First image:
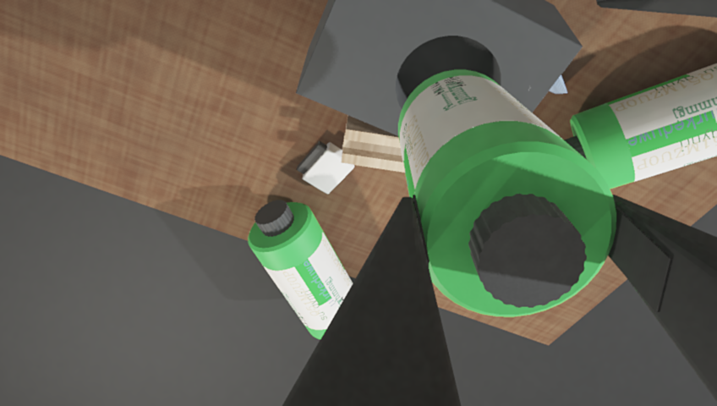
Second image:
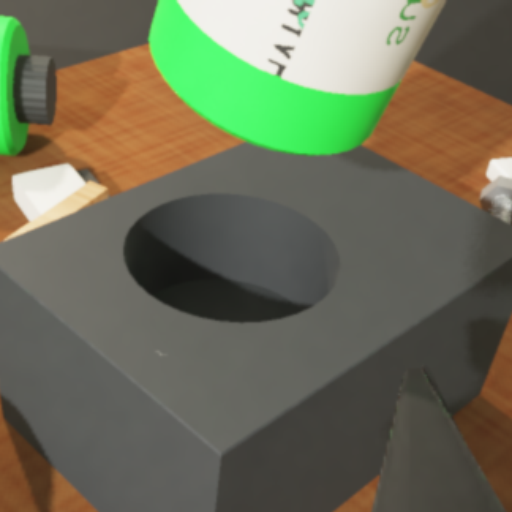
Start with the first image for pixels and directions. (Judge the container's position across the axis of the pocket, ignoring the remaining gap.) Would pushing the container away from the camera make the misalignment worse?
No

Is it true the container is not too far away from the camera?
Yes

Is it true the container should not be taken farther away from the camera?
No

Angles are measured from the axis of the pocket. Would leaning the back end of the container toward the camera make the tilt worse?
Yes

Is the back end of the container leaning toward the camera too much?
Yes

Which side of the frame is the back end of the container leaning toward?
Right
